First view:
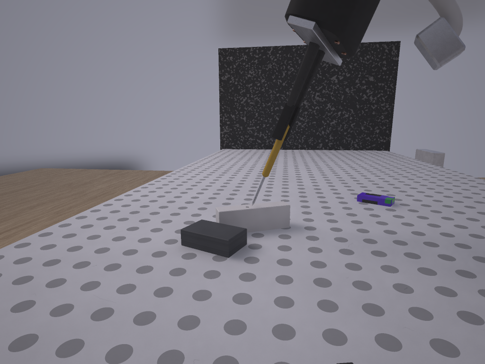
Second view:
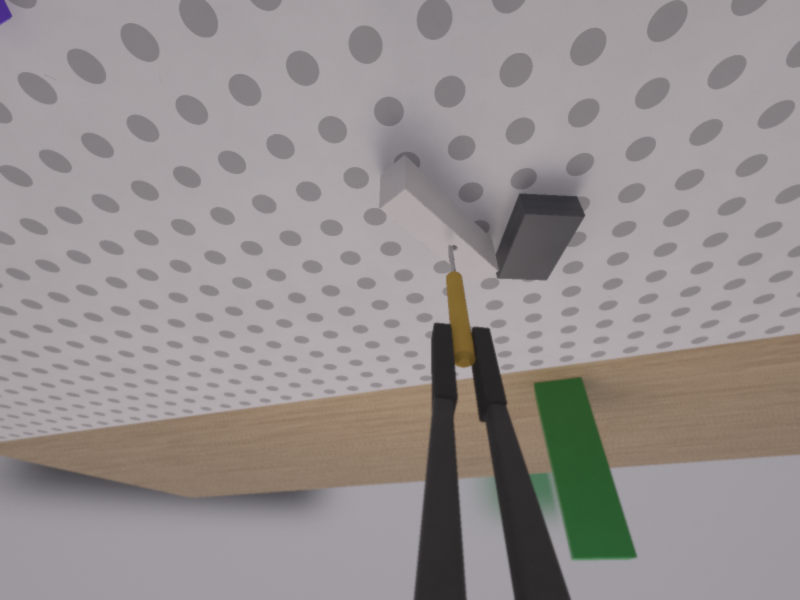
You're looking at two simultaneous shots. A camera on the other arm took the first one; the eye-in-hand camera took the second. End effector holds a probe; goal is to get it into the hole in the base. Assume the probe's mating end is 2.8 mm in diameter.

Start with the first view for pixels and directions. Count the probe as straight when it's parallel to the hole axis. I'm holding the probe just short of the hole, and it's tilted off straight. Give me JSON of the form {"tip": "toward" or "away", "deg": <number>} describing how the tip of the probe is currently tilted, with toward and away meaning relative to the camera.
{"tip": "away", "deg": 6}
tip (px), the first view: x=252, y=205
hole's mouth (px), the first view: x=247, y=206
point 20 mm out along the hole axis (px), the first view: x=247, y=190
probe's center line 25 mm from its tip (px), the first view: x=260, y=186
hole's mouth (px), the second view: x=454, y=248
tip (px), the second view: x=449, y=244
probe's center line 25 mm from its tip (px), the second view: x=452, y=264
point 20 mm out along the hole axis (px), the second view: x=457, y=274
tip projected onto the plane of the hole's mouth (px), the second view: x=449, y=242
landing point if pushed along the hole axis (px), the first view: x=252, y=206

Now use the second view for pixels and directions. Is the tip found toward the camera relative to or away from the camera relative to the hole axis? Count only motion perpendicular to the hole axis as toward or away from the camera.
toward

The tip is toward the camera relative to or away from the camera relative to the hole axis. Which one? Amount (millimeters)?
toward, 4.7 mm
